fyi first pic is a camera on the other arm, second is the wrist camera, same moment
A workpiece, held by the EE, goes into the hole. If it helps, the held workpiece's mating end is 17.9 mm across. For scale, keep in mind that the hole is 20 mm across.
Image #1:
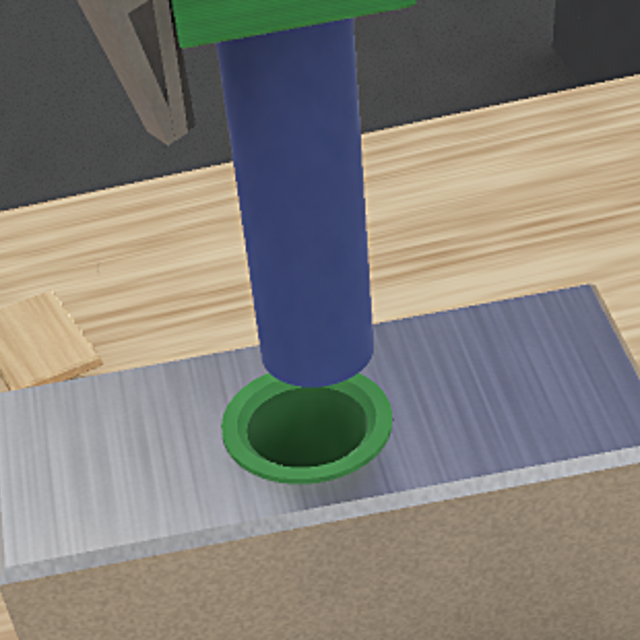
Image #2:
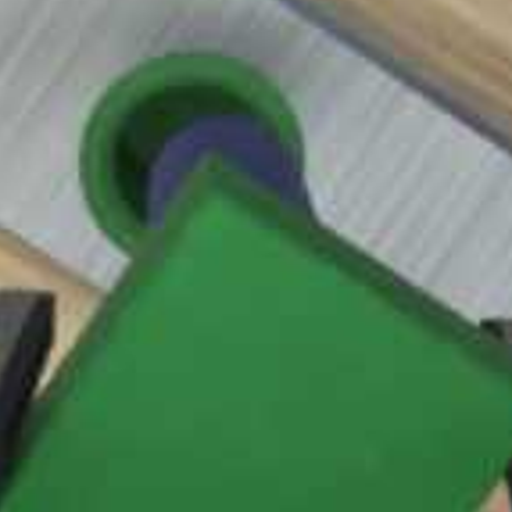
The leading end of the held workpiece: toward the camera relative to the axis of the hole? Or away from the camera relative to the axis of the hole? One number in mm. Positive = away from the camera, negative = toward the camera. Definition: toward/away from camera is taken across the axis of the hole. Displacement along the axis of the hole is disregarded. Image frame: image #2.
+0.5
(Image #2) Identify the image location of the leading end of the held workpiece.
x=227, y=192
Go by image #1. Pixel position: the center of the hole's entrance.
x=306, y=419
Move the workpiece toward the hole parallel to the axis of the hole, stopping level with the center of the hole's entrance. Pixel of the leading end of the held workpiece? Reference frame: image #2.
x=222, y=165
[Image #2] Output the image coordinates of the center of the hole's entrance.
x=192, y=165
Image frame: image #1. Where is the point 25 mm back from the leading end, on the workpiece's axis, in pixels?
x=302, y=206
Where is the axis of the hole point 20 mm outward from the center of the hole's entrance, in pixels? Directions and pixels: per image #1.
x=295, y=316
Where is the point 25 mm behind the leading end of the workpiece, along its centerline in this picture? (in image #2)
x=237, y=263
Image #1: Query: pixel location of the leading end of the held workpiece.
x=317, y=350
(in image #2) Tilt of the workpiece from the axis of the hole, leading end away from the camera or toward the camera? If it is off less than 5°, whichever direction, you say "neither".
neither
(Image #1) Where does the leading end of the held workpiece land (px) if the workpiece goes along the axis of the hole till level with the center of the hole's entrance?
x=322, y=408
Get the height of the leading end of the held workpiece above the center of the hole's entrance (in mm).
11.6
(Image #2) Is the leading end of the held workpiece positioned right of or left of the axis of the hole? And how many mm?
3.7 mm right
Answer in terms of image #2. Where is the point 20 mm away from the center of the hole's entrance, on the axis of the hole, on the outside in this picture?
x=196, y=214
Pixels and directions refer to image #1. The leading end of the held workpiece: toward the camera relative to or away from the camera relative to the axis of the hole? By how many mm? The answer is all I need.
2.4 mm away
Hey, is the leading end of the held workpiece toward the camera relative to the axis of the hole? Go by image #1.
no
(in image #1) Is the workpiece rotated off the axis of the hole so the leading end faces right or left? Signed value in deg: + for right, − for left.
+1
